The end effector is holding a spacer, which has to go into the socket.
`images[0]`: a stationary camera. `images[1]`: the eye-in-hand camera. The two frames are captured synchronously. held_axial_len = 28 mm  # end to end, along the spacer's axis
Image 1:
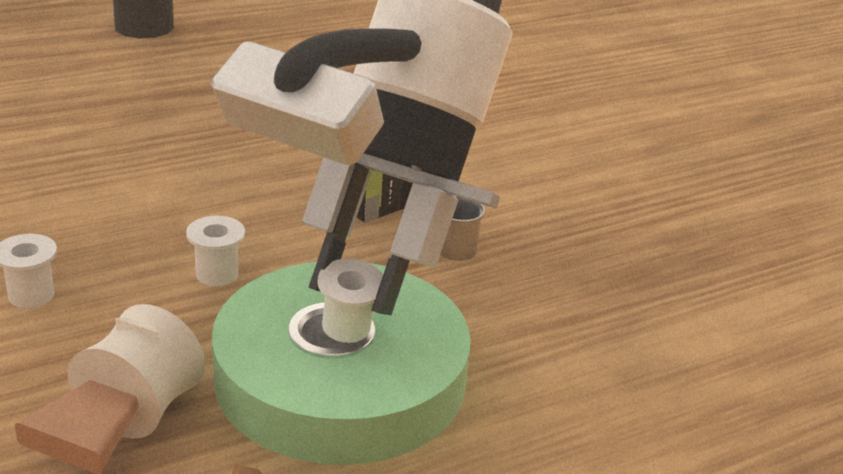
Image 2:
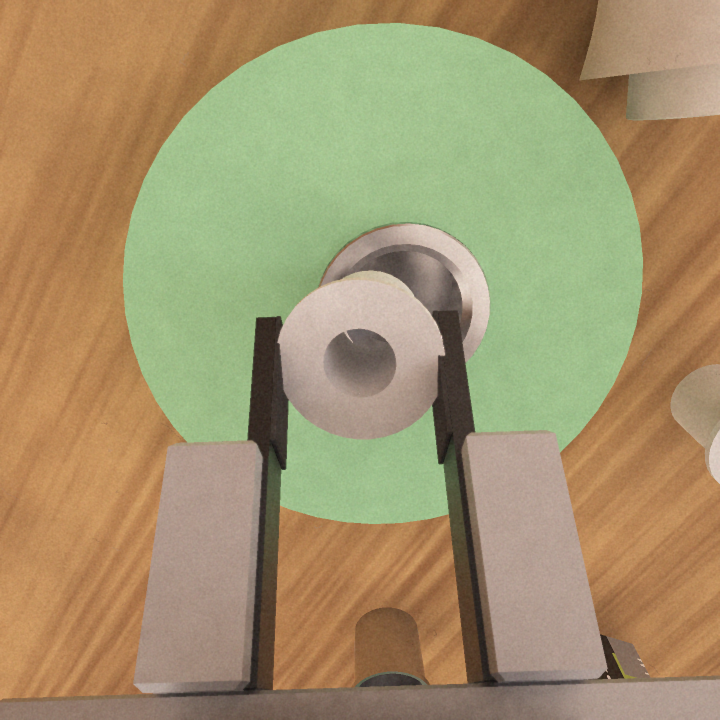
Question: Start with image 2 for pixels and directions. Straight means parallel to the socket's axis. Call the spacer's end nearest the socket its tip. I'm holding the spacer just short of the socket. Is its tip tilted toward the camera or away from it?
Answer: Away from the camera.
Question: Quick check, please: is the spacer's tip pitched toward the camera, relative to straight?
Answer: No
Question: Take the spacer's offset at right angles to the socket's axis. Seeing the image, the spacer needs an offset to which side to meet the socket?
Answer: The right
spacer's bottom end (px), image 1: (346, 325)
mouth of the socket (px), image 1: (332, 327)
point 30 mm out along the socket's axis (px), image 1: (333, 275)
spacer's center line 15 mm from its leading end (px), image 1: (349, 301)
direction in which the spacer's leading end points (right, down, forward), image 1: [-0.13, 0.78, 0.61]
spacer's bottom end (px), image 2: (370, 320)
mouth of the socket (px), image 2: (403, 313)
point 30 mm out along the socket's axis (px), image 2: (416, 365)
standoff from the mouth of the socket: 4.3 mm
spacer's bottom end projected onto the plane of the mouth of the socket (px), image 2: (369, 314)
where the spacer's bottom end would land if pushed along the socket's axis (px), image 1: (346, 332)
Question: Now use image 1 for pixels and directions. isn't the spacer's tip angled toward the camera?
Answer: no
